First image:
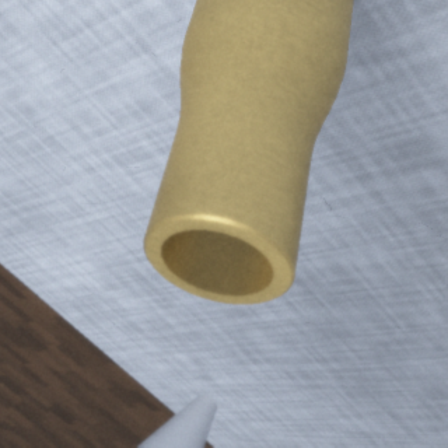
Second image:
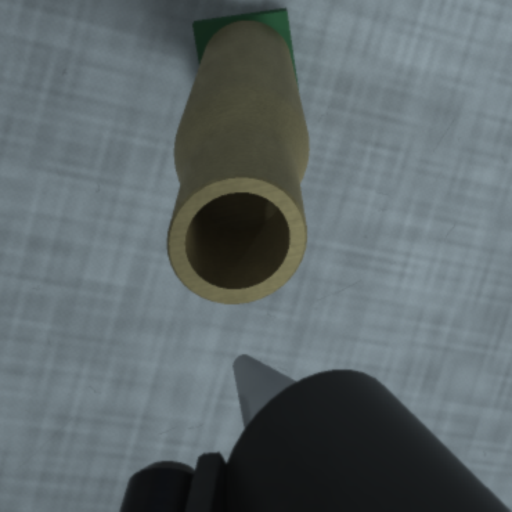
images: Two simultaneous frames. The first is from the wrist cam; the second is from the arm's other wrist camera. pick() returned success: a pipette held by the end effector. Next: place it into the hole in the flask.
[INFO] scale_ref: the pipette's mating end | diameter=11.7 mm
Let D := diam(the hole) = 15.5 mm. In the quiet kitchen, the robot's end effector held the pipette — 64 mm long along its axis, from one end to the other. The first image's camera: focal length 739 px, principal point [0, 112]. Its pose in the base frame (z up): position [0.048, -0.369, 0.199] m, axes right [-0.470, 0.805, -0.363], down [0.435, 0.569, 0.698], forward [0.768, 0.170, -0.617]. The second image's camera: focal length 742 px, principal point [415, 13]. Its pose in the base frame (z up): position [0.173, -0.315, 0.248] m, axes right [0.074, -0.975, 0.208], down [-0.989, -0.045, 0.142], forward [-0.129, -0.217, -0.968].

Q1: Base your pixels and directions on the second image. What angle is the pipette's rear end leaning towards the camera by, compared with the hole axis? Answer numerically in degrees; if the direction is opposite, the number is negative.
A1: 5
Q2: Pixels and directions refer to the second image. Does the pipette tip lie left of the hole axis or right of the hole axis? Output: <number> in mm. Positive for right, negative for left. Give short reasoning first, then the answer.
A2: Tip at [242, 363], hole at [238, 241]
Gap along the axis ≈ 22.2 mm
Pushed straight in, it lands at [244, 276]
Its miss has a component of 7.6 px right
Scale that way ≈ 6.76 px/mm
Offset = 7.6 / 6.76 = 1.1 mm
Final answer: 1.1
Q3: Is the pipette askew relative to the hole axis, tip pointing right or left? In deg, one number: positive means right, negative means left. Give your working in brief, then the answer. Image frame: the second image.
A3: Tip at [242, 363]
20 mm back along its center line: [306, 454]
If it were straight, that would be at [238, 486]
The difference has a component of 68.0 px right
At about 10.29 px/mm, that's 68.0 / 10.29 = 6.6 mm
Its rear end leans asin(6.6 / 20) = 19° that way, so its tip points left
Final answer: -19
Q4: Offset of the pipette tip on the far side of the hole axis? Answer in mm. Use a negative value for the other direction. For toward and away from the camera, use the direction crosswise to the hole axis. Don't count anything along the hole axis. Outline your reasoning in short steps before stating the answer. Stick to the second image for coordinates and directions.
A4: The second image: tip at [242, 363], hole at [238, 241]
The first image: tip at [207, 402], hole at [215, 263]
Let g be the gap along the axis, d the offset away from the second image's camera, and s the offset to the right in the second image
s ≈ 1.1 mm
In the second image it looks 14.5 mm out along the axis: 0.42 g + 0.91 d - 0.01 s = 14.5
In the first image it looks 15.7 mm out along the axis: 0.84 g - 0.44 d - 0.32 s = 15.7
Solving: g = 22.1 mm, d = 5.7 mm
Final answer: 5.7
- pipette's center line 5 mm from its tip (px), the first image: [185, 435]
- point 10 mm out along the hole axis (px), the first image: [201, 326]
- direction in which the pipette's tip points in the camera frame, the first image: [0.65, -0.51, 0.57]
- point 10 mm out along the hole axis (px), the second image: [236, 272]
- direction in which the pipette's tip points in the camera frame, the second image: [-0.52, -0.06, 0.85]
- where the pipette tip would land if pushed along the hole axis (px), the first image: [238, 247]
